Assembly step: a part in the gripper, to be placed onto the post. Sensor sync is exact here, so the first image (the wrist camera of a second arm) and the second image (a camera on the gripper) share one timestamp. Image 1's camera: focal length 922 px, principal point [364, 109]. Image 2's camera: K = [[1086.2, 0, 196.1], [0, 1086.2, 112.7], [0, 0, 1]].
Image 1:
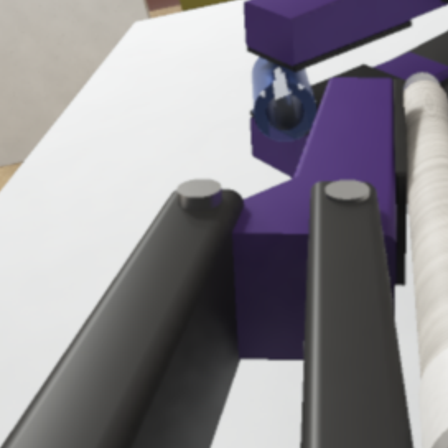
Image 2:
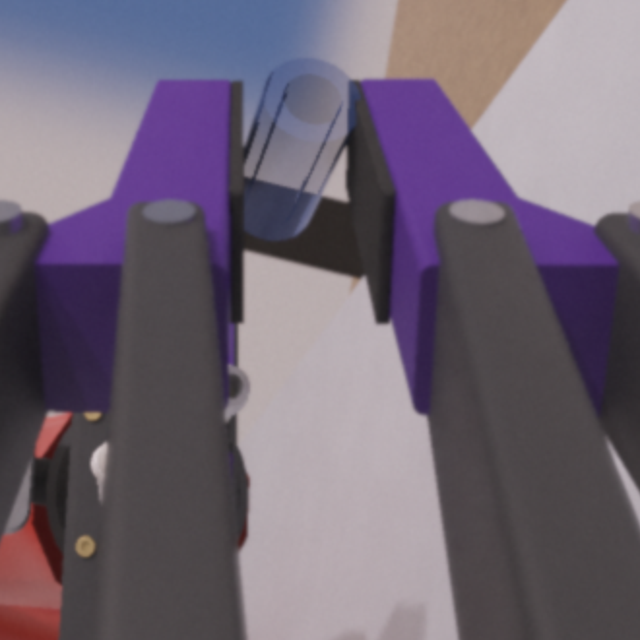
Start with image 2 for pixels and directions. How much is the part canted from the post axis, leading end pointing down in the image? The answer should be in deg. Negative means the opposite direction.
9
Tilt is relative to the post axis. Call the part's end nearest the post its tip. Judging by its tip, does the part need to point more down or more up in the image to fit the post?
up
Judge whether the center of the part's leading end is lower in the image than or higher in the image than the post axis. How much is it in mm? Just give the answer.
Higher, 25.2 mm
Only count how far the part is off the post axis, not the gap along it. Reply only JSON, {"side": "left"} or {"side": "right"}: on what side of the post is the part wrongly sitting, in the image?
{"side": "right"}
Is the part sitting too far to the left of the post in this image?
No
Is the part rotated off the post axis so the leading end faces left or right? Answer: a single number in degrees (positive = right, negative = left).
4
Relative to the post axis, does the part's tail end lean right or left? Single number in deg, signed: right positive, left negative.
-4
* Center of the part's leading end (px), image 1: [285, 112]
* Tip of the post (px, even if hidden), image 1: [421, 87]
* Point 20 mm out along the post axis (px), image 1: [417, 68]
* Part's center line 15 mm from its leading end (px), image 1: [281, 90]
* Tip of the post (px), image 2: [231, 385]
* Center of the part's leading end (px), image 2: [270, 202]
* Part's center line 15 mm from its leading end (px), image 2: [291, 150]
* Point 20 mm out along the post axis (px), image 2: [272, 359]
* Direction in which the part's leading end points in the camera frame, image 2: [-0.13, 0.52, 0.84]
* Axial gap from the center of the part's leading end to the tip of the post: 1.1 mm
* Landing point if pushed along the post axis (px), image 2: [268, 205]
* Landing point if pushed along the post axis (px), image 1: [284, 113]
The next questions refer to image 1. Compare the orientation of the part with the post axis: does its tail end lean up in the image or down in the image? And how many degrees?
Up, 5°
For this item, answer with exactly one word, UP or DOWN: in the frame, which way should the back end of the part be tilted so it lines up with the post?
DOWN
